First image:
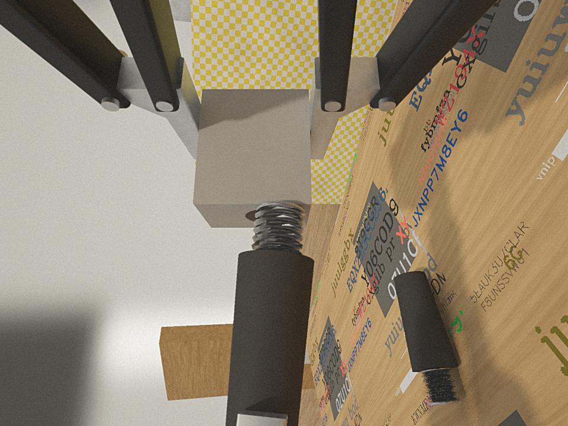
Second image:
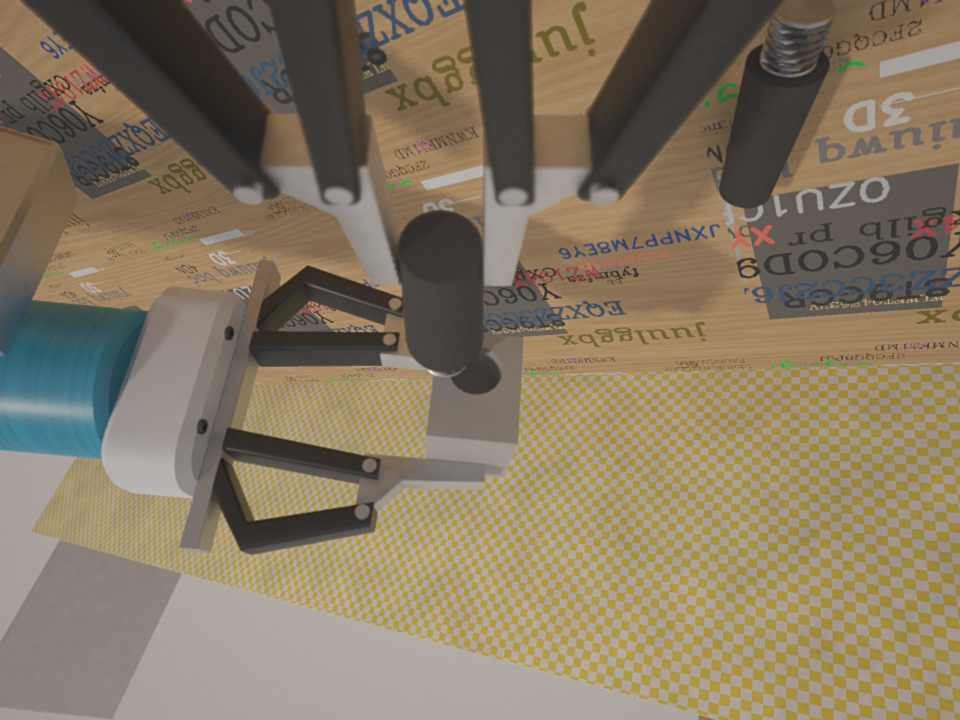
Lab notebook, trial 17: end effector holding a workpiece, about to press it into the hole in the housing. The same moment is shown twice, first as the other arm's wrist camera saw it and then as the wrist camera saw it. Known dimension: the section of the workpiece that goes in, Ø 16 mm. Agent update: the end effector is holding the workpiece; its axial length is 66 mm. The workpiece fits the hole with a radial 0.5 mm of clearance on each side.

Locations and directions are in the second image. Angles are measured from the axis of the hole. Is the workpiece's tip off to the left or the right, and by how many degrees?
The right, 2°
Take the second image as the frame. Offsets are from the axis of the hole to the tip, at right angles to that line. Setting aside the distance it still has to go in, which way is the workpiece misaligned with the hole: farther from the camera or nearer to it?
Farther
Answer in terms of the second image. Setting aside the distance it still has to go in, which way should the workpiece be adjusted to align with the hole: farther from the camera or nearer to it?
Nearer
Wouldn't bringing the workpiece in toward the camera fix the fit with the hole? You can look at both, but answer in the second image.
Yes
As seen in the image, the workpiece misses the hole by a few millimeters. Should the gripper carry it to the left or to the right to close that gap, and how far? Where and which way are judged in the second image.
To the right, 10 mm
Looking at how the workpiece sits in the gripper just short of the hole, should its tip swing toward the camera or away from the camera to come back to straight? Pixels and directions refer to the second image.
Its tip should swing 5° toward the camera.
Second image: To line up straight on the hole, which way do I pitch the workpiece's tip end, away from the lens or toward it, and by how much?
Toward the lens, 5°
